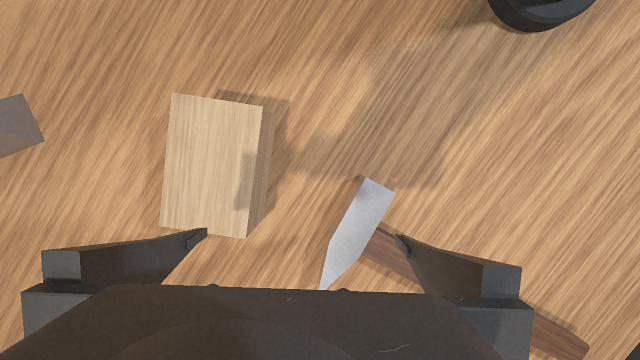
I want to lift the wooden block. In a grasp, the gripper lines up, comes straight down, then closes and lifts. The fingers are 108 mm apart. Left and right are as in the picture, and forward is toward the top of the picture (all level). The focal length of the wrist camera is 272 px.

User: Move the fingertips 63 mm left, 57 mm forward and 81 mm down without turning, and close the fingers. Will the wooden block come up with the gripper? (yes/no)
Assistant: yes
